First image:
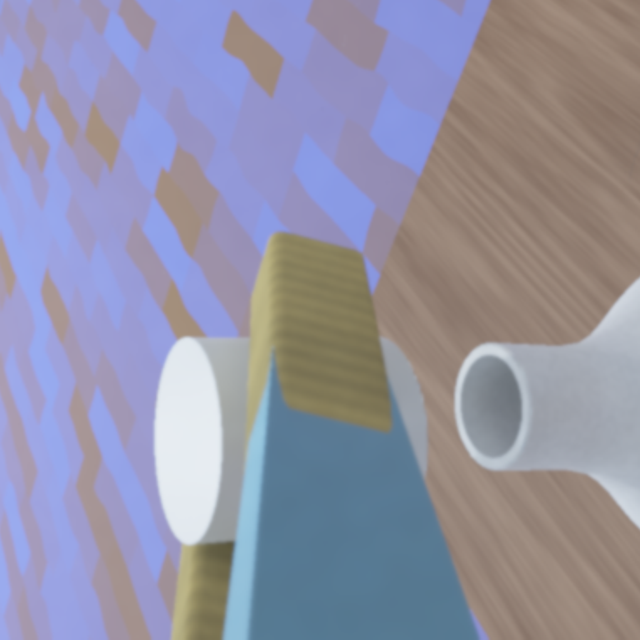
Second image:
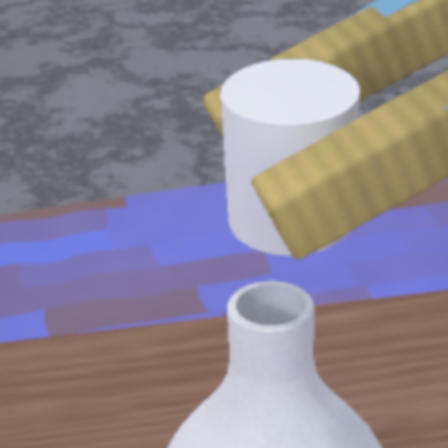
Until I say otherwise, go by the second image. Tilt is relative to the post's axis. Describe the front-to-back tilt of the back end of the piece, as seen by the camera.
Leaning toward the camera
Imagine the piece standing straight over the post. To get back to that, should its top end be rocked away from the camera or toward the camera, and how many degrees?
Away from the camera, 5 degrees.
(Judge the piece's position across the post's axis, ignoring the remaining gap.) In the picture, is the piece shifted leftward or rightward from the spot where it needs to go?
It's shifted rightward.
